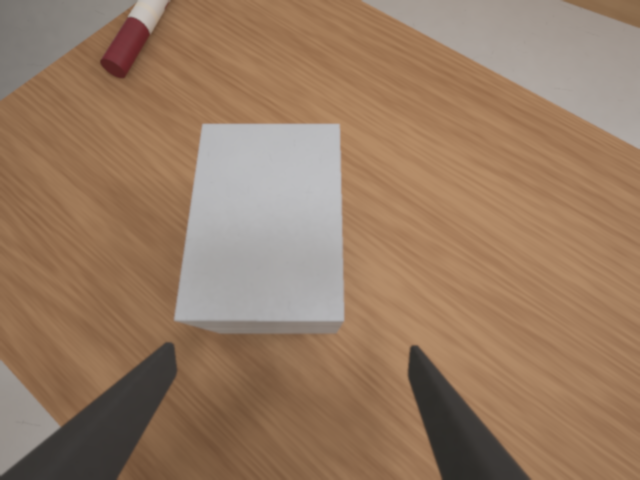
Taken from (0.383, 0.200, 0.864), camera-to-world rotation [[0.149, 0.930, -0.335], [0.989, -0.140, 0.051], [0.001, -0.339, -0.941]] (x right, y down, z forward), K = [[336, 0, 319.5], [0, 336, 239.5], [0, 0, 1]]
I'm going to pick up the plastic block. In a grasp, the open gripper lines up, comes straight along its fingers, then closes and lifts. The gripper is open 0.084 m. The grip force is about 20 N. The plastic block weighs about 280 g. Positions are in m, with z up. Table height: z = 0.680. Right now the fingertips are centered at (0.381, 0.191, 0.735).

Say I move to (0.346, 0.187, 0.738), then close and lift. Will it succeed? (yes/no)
yes

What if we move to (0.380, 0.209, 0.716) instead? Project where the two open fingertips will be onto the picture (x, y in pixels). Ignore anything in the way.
(238, 347) and (439, 350)

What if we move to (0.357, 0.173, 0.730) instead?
(135, 300) and (347, 303)

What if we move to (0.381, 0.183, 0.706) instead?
(183, 361) and (374, 363)

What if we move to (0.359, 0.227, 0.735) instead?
(270, 282) and (486, 284)
